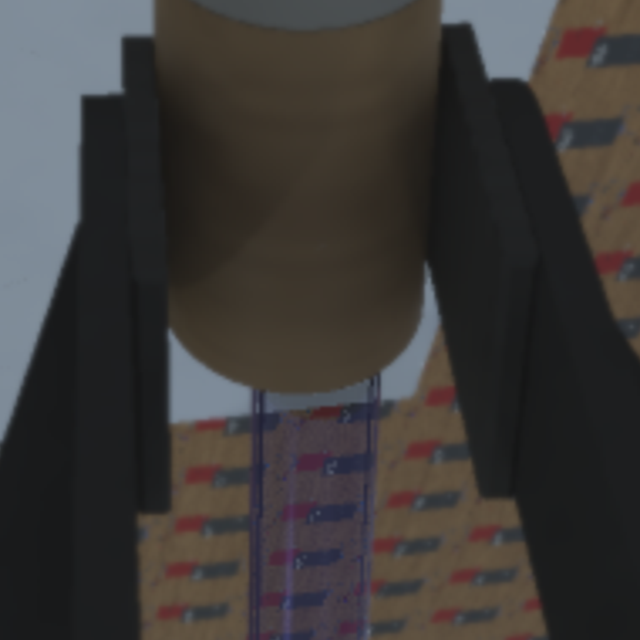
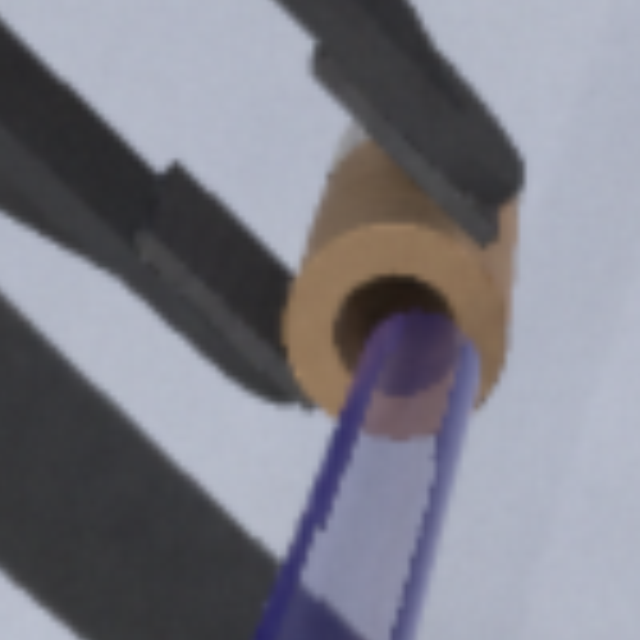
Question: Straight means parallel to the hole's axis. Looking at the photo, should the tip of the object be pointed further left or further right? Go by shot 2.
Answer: It should be pointed further left.
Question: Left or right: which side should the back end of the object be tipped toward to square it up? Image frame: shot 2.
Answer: Right
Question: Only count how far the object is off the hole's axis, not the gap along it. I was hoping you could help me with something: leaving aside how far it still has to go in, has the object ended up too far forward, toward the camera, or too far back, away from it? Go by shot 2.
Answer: forward
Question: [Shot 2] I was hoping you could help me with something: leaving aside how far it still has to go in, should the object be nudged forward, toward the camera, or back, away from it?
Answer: back
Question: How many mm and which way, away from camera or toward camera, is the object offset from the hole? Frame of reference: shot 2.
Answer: 1 mm toward the camera.
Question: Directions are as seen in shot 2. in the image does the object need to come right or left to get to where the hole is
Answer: left
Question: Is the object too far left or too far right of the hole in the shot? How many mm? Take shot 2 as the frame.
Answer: Right, 3 mm
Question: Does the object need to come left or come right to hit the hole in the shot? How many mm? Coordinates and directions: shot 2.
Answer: Left, 3 mm
